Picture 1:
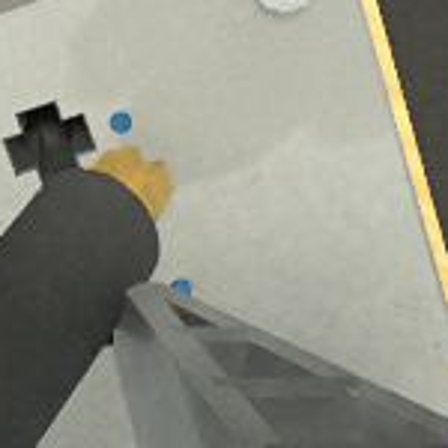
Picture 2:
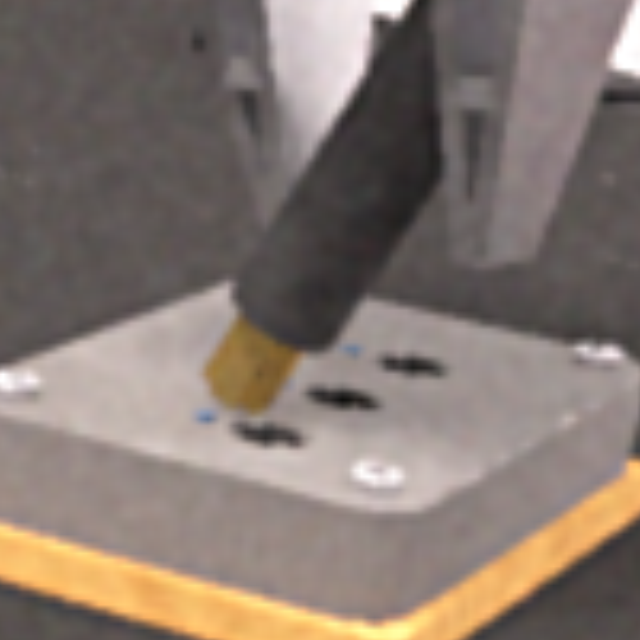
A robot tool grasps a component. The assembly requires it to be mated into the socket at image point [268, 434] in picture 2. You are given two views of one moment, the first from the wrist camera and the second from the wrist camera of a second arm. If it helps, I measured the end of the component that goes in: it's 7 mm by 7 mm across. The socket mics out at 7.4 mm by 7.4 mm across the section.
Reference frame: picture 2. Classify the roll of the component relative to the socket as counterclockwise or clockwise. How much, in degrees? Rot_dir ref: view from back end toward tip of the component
counterclockwise, 2°
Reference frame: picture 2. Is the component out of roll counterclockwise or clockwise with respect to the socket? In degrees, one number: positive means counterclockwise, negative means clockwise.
2
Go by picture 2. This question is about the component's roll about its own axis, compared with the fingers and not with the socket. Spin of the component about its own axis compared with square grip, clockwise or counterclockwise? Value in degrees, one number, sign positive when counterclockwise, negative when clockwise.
29
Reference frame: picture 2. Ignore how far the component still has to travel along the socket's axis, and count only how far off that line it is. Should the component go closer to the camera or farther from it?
Closer
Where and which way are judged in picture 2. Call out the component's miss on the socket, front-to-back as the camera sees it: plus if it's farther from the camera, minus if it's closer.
+7.2 mm
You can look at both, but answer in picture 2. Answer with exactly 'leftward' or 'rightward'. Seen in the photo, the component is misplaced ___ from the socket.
leftward
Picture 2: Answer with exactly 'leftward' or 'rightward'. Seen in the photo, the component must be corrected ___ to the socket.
rightward
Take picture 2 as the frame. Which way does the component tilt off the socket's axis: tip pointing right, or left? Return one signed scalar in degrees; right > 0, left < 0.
-22
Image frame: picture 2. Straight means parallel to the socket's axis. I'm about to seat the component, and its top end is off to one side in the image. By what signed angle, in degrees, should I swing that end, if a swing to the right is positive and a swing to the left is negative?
-22°
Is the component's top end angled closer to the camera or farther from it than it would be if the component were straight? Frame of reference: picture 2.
It's angled closer to the camera.
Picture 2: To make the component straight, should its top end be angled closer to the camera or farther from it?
It should be angled farther from the camera.
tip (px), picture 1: (135, 179)
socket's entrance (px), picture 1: (49, 144)
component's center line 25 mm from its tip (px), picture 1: (20, 332)
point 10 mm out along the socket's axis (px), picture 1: (47, 189)
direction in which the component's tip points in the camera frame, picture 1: [0.50, -0.53, 0.68]
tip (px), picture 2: (233, 393)
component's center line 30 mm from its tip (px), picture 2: (401, 129)
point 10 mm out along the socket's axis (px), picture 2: (286, 330)
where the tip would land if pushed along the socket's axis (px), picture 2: (231, 408)
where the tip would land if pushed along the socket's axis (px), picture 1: (134, 172)
